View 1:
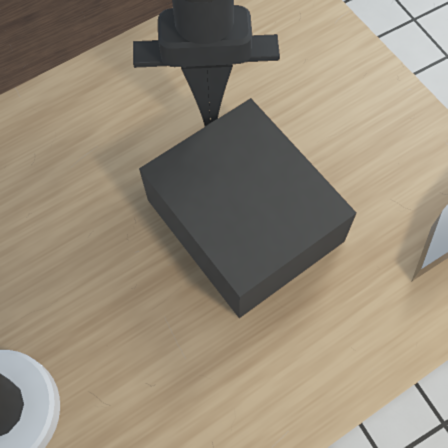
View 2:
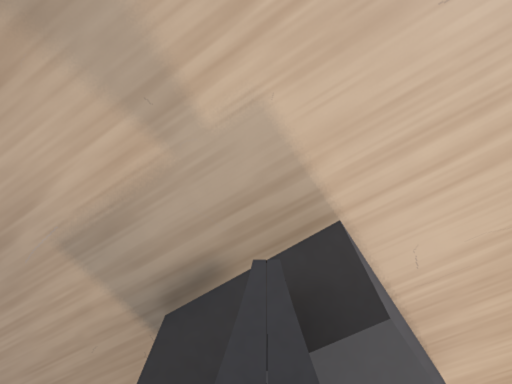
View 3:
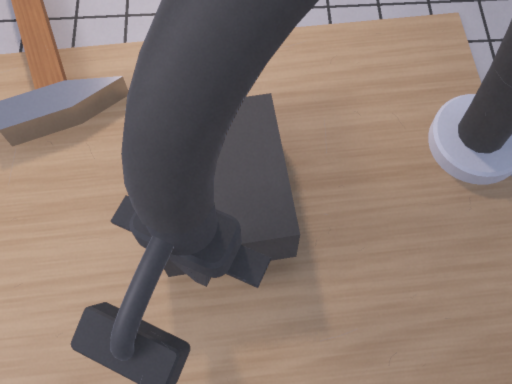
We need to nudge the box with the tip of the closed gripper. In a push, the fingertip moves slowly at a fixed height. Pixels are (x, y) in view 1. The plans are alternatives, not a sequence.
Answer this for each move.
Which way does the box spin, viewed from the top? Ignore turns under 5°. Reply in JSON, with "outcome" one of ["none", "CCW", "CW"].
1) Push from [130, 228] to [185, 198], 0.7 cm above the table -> {"outcome": "CW"}
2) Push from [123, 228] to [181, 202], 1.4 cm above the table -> {"outcome": "CW"}
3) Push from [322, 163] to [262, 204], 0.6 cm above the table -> {"outcome": "none"}
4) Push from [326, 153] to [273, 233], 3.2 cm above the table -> {"outcome": "CW"}
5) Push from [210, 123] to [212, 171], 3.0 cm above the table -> {"outcome": "CCW"}
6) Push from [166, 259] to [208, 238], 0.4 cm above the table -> {"outcome": "none"}
